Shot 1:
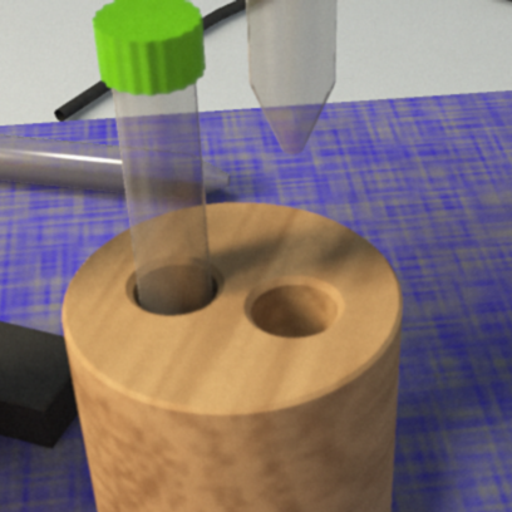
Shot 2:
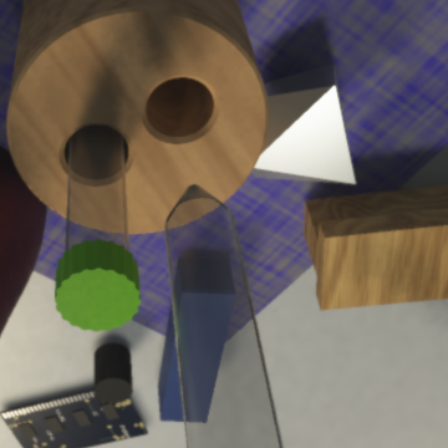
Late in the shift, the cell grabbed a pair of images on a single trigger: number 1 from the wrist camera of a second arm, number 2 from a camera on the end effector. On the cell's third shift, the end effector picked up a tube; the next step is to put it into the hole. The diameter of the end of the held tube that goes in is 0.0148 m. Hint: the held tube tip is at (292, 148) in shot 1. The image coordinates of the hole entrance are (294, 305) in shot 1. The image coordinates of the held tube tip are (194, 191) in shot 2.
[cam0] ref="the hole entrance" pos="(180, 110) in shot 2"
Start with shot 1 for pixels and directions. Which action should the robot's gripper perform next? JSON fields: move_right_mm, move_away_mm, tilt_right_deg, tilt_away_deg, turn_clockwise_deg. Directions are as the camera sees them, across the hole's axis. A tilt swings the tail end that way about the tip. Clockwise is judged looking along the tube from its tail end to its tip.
{"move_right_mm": -0.3, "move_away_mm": 0.1, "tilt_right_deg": -1, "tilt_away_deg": -1, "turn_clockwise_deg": 0}
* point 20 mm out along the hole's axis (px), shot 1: (292, 221)
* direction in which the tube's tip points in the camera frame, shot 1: [-0.02, 0.75, 0.66]
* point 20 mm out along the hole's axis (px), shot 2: (186, 153)
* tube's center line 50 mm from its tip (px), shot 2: (219, 351)
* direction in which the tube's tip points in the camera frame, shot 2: [0.04, -0.64, 0.77]
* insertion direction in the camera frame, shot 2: [0.04, -0.65, 0.76]
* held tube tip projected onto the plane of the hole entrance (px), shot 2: (181, 110)
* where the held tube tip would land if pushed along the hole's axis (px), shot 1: (295, 306)
